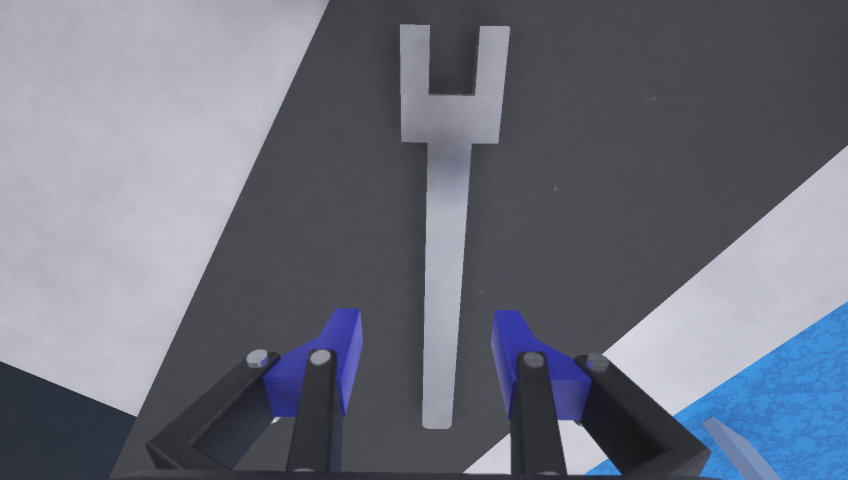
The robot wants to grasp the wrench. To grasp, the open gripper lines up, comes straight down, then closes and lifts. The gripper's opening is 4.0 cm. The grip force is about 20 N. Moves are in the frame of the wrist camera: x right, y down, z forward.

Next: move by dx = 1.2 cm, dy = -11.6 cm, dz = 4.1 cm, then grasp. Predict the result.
A finger hits the wrench on the way in.

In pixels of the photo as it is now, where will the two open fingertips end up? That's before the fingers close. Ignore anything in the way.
(406, 28) and (501, 28)

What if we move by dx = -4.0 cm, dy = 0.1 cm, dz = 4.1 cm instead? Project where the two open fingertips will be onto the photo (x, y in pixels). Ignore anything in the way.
(283, 305) and (378, 306)

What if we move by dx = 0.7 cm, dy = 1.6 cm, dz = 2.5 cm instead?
(392, 354) and (499, 355)

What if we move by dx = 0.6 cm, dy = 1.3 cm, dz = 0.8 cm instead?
(383, 362) and (505, 363)
